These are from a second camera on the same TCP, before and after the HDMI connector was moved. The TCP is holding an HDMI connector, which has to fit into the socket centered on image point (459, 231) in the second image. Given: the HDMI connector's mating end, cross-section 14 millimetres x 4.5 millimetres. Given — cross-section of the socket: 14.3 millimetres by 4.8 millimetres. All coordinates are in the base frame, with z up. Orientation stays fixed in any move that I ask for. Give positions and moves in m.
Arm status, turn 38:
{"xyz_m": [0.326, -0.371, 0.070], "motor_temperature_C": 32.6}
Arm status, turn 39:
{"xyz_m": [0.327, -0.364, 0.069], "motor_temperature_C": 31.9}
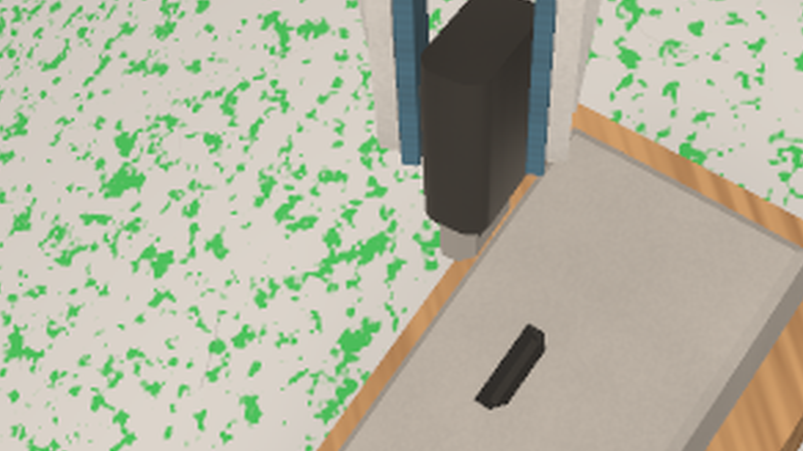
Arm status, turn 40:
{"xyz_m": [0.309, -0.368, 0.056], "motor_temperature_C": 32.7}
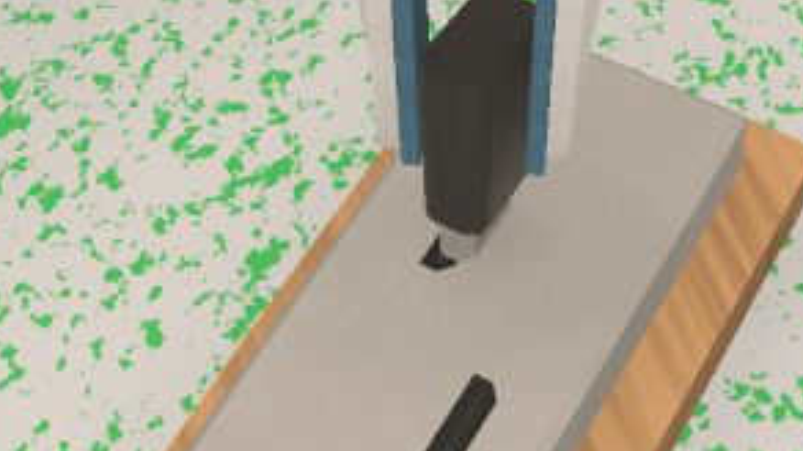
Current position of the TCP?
[0.309, -0.368, 0.056]

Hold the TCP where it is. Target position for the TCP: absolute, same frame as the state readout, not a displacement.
[0.309, -0.368, 0.056]
